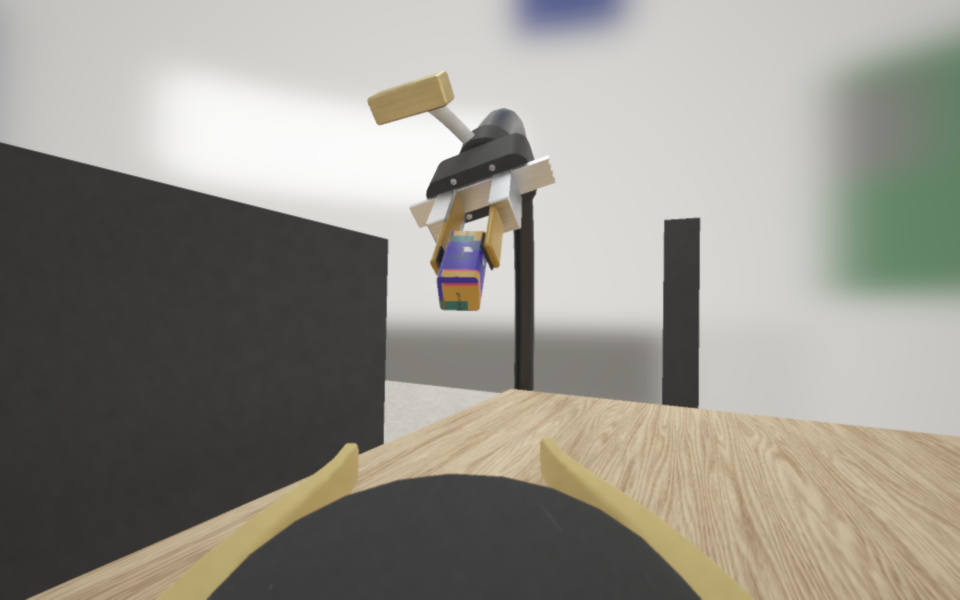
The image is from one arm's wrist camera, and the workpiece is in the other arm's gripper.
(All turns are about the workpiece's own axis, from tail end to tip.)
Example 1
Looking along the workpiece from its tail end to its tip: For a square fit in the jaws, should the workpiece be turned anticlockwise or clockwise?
clockwise

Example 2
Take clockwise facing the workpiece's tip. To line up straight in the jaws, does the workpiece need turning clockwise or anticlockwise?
anticlockwise

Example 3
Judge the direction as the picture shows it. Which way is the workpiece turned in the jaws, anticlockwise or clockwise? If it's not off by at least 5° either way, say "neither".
clockwise
